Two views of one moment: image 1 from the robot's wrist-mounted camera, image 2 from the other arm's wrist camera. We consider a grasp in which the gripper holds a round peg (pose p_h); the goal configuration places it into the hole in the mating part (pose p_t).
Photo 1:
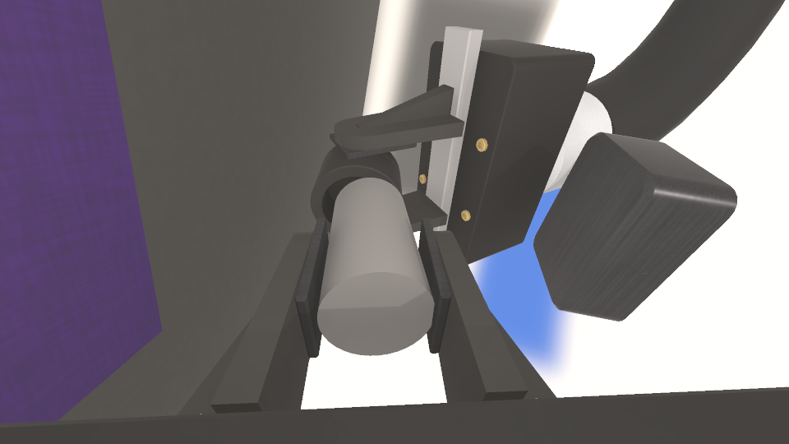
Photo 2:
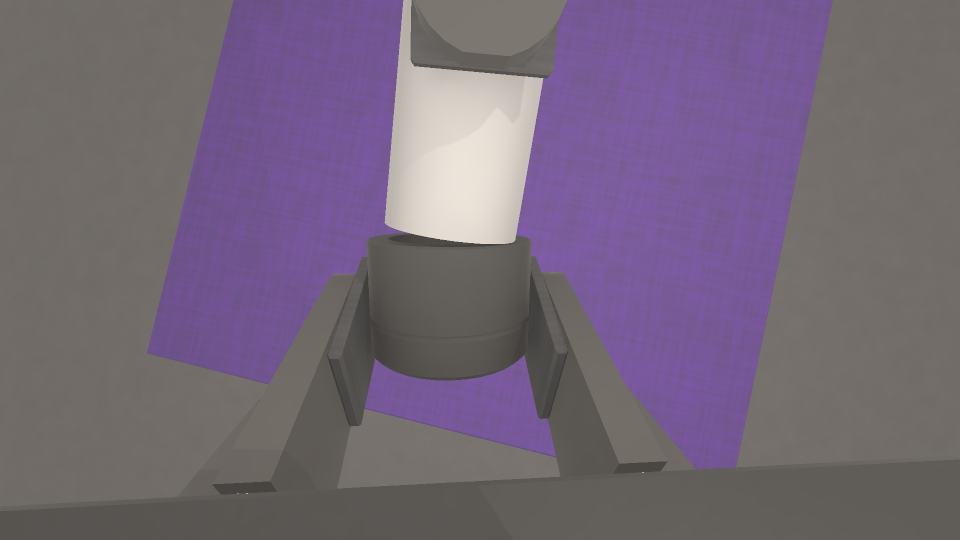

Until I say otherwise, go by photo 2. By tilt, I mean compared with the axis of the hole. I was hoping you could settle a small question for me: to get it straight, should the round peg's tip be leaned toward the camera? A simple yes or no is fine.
Yes
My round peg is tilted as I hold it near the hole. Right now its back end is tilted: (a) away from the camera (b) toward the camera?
b
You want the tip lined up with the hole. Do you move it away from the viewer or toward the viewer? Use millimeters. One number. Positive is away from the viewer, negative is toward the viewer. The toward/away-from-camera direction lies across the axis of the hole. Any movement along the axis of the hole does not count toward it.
4.7
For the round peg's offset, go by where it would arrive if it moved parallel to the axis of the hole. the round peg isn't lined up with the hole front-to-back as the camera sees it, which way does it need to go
back, away from the camera
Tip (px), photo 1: (369,210)
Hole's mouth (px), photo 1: (357,207)
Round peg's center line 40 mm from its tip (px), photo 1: (375,287)
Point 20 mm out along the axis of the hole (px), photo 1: (352,244)
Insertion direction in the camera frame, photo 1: [-0.03, -0.61, 0.79]
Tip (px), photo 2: (451,229)
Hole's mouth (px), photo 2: (450,237)
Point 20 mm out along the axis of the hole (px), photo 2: (450,137)
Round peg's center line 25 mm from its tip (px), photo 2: (469,91)
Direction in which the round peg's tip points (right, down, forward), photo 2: [-0.15, 0.96, 0.24]
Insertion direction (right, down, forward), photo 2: [-0.01, 0.98, 0.18]
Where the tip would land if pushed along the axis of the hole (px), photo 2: (451,239)
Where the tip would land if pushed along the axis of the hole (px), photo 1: (370,207)
